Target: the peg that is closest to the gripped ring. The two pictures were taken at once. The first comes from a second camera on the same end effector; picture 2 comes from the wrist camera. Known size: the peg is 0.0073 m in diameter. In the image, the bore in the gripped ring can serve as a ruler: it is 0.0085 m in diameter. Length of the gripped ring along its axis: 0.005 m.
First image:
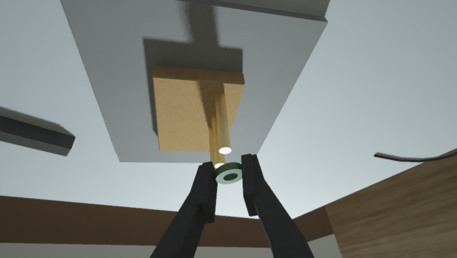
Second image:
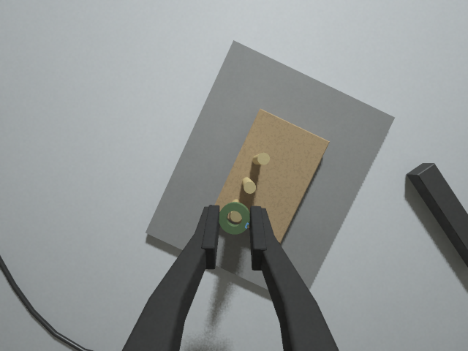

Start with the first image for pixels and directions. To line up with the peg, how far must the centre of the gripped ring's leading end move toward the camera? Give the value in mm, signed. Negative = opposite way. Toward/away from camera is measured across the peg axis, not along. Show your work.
The first image: leading end at (228, 169), peg at (225, 150)
The second image: leading end at (235, 216), peg at (236, 216)
Let g be the gap along the axis, d the offset away from the first image's camera, and s the offset to the right in the first image
s ≈ 1.1 mm
In the first image it looks 11.3 mm out along the axis: 0.85 g + 0.52 d = 11.3
In the second image it looks 0.5 mm out along the axis: 0.21 g - 0.95 d - 0.21 s = 0.5
Solving: g = 12.1 mm, d = 1.9 mm
Final answer: +1.9
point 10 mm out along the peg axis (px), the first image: (226, 165)
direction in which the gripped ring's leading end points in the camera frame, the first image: [-0.21, -0.76, 0.61]
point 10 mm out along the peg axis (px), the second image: (236, 219)
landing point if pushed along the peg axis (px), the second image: (235, 212)
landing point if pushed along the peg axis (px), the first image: (227, 152)
